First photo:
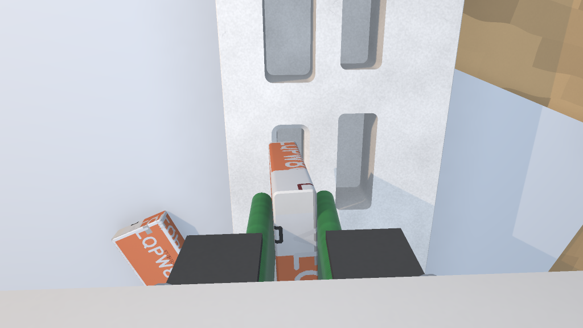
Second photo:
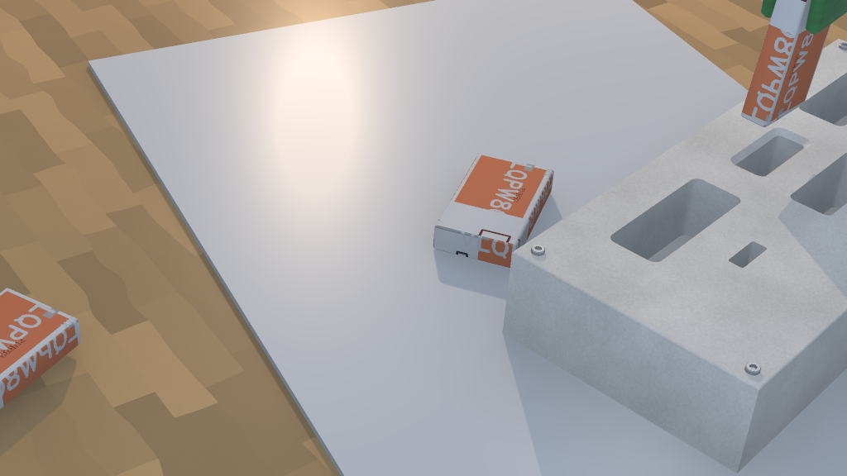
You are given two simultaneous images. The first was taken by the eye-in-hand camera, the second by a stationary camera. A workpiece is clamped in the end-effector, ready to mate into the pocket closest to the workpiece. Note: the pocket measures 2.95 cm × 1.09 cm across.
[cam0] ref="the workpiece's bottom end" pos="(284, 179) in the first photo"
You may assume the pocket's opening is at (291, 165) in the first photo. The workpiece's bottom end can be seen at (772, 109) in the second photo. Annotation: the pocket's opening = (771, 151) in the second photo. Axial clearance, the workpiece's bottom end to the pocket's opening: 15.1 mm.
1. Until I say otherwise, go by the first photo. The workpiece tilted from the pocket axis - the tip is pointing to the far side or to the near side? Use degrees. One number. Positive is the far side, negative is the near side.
4
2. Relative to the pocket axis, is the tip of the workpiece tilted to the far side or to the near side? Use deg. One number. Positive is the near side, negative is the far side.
-4
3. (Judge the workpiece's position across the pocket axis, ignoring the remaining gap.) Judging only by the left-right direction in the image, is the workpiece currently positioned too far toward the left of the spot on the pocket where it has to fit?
Yes
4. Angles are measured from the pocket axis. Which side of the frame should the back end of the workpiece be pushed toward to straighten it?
Left
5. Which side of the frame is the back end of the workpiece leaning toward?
Right
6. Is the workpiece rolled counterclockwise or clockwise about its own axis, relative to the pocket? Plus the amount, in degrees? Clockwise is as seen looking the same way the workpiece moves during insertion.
1 deg counterclockwise
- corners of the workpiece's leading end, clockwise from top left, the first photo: (269, 143), (295, 141), (297, 214), (273, 215)
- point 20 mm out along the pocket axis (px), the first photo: (292, 185)
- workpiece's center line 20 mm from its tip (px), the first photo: (287, 200)
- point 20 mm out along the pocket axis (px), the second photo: (783, 100)
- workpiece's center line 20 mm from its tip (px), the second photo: (790, 56)
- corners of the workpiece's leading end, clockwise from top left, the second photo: (740, 116), (780, 92), (803, 103), (764, 127)
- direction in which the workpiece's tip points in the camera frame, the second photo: [-0.15, 0.82, 0.56]
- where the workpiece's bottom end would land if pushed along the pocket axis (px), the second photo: (763, 147)
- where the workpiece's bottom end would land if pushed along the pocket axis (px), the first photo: (283, 165)
